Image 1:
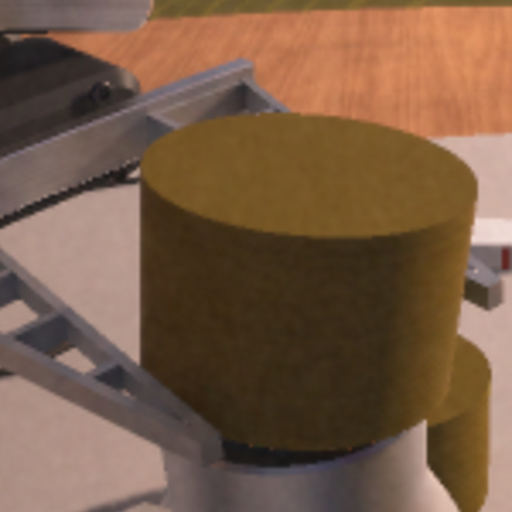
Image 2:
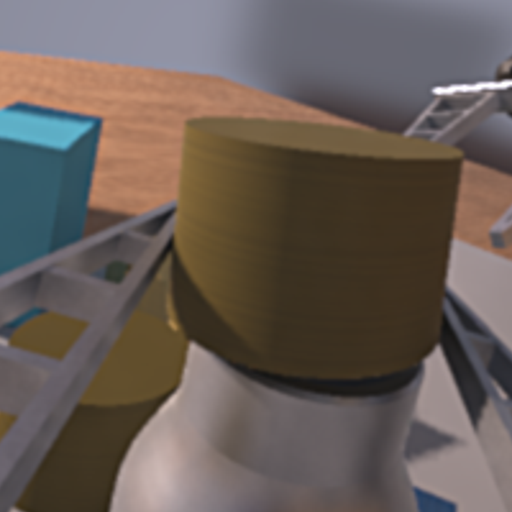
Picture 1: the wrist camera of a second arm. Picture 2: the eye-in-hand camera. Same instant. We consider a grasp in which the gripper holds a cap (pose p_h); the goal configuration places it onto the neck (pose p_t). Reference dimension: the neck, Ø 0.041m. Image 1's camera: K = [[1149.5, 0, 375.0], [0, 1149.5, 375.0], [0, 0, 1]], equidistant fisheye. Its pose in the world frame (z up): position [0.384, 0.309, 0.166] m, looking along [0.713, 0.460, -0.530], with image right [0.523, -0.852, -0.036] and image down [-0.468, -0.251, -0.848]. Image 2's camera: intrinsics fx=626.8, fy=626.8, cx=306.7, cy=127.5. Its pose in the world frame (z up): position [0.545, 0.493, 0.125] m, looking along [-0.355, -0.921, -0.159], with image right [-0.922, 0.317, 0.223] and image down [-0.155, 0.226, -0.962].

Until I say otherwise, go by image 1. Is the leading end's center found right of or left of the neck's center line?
right

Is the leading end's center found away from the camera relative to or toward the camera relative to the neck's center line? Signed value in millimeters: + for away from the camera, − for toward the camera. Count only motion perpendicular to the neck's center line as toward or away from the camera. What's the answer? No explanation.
+2

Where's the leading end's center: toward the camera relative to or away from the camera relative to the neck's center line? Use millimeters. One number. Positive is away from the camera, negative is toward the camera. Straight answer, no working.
+2

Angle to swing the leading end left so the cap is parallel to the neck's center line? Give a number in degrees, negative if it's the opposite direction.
-7.7

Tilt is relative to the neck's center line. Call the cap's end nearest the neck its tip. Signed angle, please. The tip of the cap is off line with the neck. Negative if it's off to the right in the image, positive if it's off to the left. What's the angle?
7.7°
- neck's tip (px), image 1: (289, 389)
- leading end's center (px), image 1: (295, 362)
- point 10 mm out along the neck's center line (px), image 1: (284, 331)
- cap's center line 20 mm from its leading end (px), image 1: (304, 241)
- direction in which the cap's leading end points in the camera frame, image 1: [-0.10, 0.85, 0.51]
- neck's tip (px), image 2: (312, 329)
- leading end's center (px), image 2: (303, 312)
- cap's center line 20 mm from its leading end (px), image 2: (316, 200)
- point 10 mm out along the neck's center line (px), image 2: (325, 276)
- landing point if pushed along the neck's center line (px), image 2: (299, 329)
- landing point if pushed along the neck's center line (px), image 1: (296, 380)
